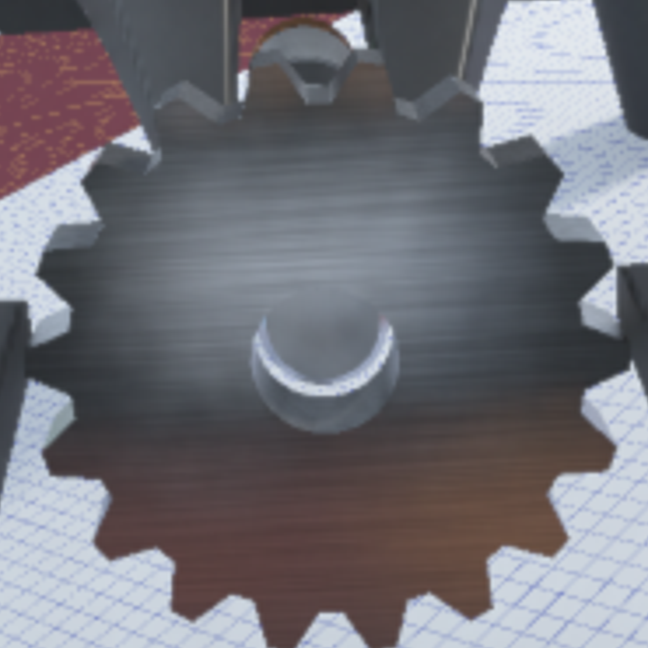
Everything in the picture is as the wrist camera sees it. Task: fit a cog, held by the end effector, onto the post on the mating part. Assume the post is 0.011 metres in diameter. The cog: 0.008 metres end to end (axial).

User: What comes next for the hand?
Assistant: It's lined up and straight, so guide it straight on.
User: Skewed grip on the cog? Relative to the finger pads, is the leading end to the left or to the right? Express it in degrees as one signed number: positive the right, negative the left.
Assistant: 0
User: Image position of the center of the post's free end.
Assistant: (323, 323)
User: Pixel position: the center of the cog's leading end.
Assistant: (322, 328)
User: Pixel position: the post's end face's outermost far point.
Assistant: (327, 378)
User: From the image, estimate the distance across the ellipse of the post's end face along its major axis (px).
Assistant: 114 px
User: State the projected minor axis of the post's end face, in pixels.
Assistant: 111 px
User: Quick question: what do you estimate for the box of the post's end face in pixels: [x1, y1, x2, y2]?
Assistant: [266, 267, 379, 378]
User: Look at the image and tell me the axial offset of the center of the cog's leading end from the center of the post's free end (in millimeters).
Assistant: 0.9 mm
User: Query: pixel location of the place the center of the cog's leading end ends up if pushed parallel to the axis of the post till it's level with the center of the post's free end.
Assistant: (322, 324)
